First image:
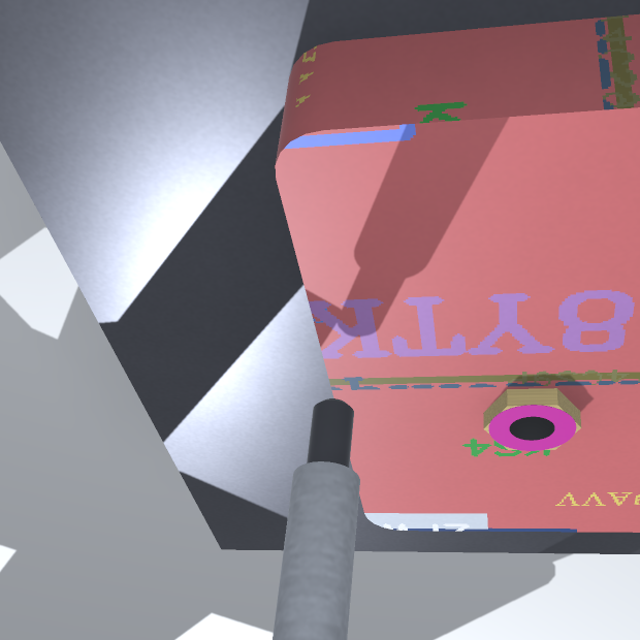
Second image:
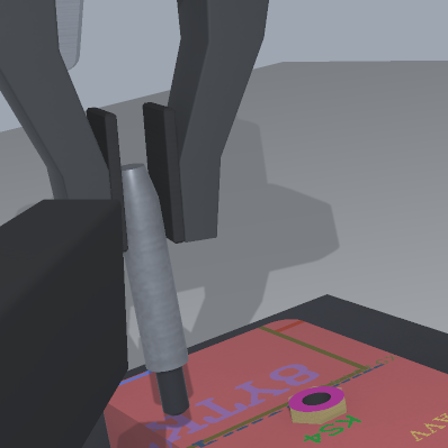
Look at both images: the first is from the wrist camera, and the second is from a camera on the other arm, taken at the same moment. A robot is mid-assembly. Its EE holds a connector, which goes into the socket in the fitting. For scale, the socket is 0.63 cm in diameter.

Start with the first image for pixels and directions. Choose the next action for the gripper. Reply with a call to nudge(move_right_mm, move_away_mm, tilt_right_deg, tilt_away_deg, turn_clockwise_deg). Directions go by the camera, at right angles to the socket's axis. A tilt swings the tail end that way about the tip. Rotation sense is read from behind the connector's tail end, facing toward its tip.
nudge(26.9, 10.4, 1, 0, 0)
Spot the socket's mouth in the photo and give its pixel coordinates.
x=532, y=428
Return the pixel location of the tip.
x=334, y=406
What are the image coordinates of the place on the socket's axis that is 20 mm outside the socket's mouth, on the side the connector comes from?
x=536, y=558
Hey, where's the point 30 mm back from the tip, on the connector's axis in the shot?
x=311, y=620
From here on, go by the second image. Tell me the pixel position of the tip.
x=176, y=411
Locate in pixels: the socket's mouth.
x=316, y=398
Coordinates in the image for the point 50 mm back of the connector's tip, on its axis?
x=132, y=179
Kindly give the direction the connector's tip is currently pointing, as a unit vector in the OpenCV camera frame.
[0.12, 0.96, 0.25]
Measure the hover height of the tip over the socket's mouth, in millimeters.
4.1 mm
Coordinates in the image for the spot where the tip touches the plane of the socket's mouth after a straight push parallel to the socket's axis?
x=180, y=429
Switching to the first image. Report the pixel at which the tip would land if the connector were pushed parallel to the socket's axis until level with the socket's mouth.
x=336, y=381
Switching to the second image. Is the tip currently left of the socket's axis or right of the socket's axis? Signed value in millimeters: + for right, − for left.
-28.8
